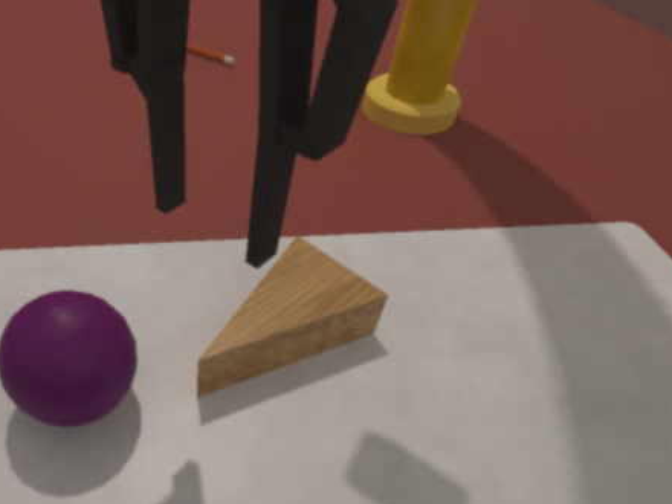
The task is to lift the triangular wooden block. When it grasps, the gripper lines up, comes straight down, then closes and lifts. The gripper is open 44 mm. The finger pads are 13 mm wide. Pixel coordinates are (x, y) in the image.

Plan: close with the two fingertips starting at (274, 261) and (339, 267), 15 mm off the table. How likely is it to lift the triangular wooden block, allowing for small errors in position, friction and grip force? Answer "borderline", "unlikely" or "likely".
borderline
